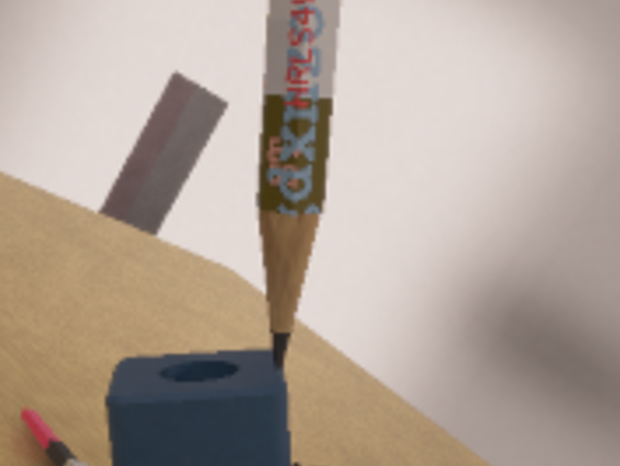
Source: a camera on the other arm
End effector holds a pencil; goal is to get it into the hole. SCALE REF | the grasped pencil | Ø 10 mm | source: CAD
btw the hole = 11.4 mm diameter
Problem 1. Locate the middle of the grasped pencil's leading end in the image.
x=278, y=368

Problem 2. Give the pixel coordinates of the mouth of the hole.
x=199, y=370

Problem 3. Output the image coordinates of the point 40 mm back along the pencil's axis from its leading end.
x=299, y=62

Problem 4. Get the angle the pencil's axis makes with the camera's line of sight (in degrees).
73 degrees

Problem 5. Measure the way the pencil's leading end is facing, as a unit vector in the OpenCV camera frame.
[-0.05, 0.92, 0.39]

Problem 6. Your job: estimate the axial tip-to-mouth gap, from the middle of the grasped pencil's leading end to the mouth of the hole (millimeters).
0.2 mm

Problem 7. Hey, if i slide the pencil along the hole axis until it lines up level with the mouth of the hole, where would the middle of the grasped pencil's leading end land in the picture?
x=278, y=369

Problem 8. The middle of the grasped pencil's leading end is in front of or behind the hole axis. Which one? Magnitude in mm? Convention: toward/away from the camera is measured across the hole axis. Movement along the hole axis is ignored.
in front, 2.1 mm

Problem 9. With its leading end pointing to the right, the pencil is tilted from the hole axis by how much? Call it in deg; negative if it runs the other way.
-6

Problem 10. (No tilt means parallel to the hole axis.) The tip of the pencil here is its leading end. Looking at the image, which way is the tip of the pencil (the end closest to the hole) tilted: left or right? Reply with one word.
left
